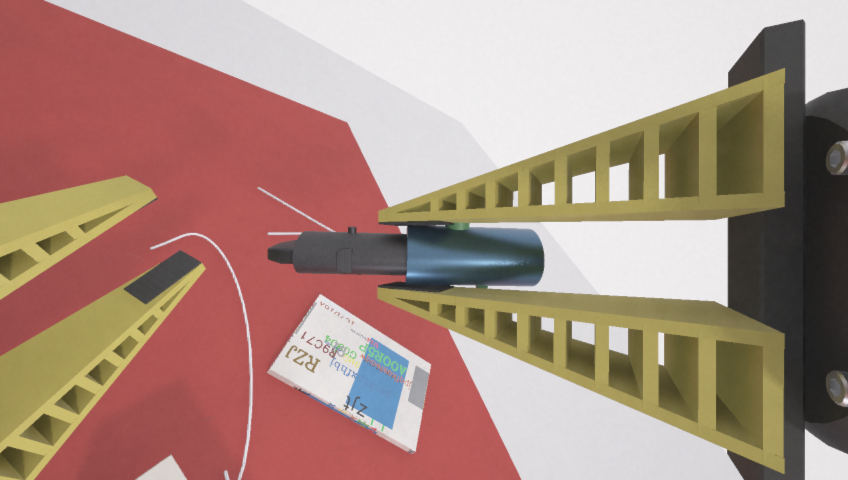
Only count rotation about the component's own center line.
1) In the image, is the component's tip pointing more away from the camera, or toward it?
Away
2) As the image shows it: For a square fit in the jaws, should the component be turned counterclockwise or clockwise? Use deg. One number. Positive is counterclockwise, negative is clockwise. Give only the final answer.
-10
